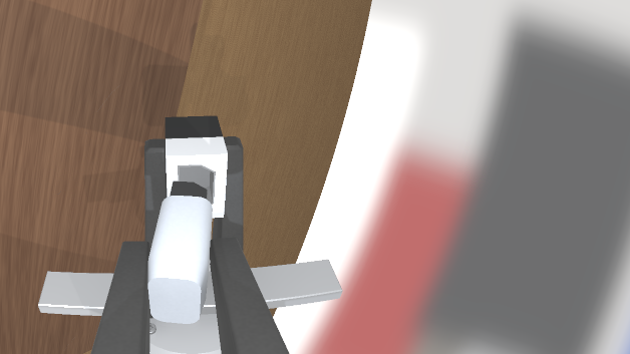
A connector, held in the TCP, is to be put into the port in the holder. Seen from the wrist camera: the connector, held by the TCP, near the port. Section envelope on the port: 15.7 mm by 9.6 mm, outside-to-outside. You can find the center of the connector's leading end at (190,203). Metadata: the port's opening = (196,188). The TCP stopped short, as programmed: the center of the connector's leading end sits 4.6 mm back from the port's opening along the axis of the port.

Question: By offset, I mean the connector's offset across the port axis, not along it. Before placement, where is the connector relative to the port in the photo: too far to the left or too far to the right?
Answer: It's too far to the left.
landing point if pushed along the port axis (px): (189,193)

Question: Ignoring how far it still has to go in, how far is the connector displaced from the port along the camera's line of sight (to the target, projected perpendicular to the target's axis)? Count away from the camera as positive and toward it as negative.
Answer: +1.4 mm

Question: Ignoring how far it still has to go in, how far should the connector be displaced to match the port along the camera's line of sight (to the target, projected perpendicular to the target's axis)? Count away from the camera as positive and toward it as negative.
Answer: -1.4 mm
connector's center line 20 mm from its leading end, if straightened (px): (195,254)
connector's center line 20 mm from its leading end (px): (182,254)

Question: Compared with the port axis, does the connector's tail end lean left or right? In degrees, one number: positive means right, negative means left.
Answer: -9

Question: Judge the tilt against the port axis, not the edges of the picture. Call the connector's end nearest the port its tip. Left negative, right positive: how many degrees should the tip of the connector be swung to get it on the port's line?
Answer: -9°
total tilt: 9 deg
